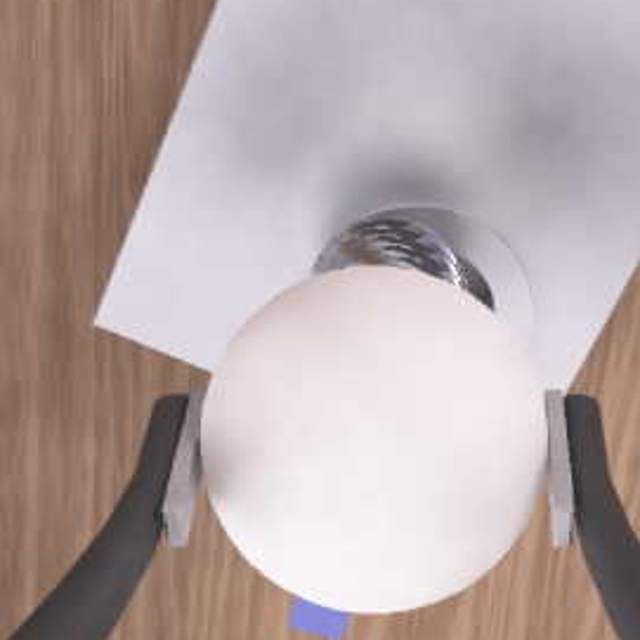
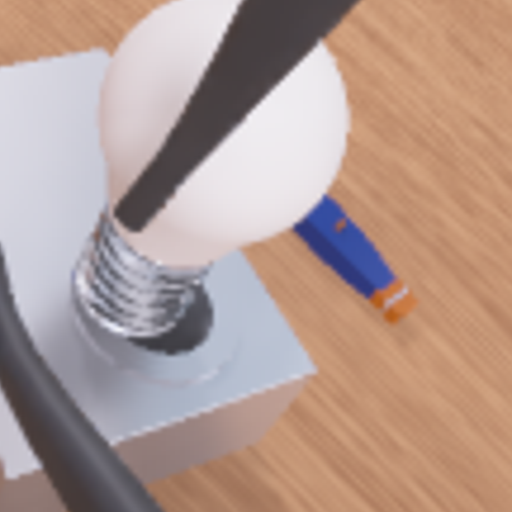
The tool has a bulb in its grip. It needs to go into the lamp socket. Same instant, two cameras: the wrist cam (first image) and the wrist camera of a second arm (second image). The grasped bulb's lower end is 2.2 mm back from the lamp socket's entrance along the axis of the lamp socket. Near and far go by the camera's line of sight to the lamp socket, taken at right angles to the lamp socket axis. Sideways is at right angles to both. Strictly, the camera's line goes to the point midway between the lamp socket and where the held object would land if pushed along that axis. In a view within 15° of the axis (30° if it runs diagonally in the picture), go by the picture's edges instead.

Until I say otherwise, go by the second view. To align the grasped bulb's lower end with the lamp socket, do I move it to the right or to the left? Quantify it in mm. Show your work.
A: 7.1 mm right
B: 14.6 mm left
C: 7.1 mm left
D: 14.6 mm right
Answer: Leading end at [126, 290], lamp socket at [157, 303]
Gap along the axis ≈ 2.2 mm
Pushed straight in, it lands at [123, 296]
Its miss has a component of 32.7 px to the left
Scale that way ≈ 4.59 px/mm
Offset = 32.7 / 4.59 = 7.1 mm
So: A
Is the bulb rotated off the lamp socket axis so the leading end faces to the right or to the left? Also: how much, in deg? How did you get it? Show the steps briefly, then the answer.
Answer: Leading end at [126, 290]
30 mm back along its center line: [176, 203]
If it were straight, that would be at [176, 203]
The difference has a component of 0.0 px to the right
At about 5.02 px/mm, that's 0.0 / 5.02 = 0.0 mm
Its tail end leans asin(0.0 / 30) = 0° that way
So: 0 degrees
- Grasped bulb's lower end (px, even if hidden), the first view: [390, 286]
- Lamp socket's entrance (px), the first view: [418, 316]
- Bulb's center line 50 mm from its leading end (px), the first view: [376, 421]
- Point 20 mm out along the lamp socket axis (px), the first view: [416, 365]
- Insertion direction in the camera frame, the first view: [0.00, -0.46, 0.89]
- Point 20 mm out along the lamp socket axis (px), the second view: [191, 247]
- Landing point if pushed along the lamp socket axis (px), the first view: [390, 281]
